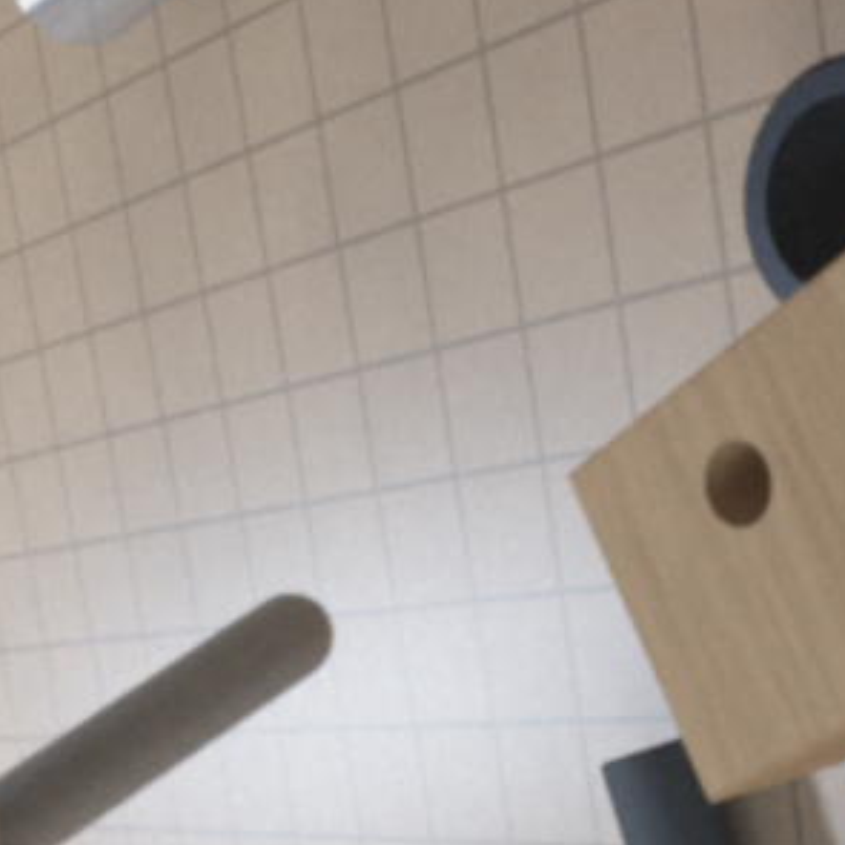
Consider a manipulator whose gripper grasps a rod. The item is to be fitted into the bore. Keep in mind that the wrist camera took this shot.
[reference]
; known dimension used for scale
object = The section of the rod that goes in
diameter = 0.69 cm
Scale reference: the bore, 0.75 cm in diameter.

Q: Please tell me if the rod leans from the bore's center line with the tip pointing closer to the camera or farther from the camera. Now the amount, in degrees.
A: 2° farther

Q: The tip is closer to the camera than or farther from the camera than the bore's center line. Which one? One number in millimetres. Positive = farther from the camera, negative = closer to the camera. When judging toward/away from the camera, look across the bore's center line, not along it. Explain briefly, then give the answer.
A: Tip at (319,616), bore at (737,483)
Gap along the axis ≈ 44.3 mm
Pushed straight in, it lands at (753,509)
Its miss has a component of 10.5 px closer to the camera
Scale that way ≈ 9.21 px/mm
Offset = 10.5 / 9.21 = 1.1 mm
Final answer: -1.1
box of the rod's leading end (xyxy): [304, 598, 334, 634]
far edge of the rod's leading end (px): (307,619)
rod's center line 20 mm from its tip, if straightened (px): (101,670)
